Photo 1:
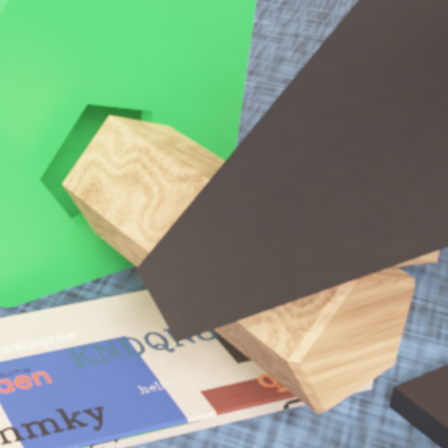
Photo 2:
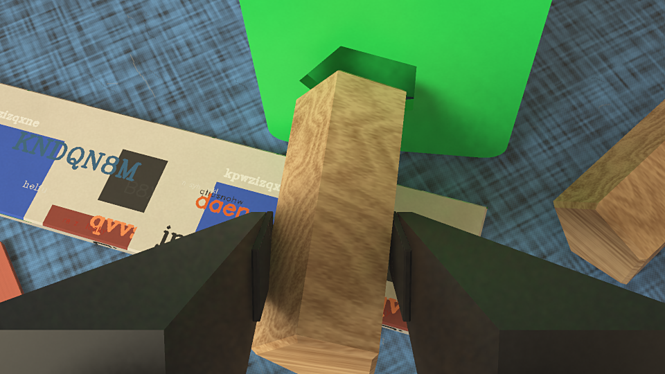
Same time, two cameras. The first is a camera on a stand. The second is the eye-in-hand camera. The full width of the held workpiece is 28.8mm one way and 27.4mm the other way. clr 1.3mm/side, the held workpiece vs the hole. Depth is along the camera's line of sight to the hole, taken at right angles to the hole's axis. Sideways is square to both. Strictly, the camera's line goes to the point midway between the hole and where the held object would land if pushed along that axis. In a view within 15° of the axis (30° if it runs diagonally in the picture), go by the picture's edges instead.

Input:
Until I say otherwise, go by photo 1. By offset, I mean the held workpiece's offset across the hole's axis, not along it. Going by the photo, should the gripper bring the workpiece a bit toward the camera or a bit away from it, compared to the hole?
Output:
A bit away from the camera, 2.0 mm.
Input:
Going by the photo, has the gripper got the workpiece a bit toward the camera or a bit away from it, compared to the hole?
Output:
A bit toward the camera, 2.0 mm.
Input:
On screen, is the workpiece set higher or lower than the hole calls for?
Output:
higher
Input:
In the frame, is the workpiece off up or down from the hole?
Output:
up
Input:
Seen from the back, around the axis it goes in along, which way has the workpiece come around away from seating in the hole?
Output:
Clockwise
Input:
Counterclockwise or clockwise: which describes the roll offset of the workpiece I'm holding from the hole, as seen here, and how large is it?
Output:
Clockwise, 3°.
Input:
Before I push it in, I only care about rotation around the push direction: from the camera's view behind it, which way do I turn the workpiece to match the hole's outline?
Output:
Counterclockwise
